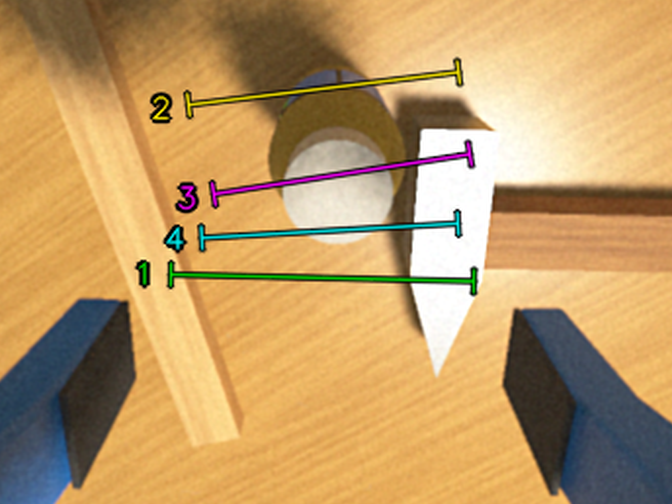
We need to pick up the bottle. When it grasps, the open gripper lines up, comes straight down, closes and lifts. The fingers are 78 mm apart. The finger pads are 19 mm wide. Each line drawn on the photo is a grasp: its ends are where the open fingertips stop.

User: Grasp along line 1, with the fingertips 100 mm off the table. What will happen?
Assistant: The fingers miss it, and close on air.
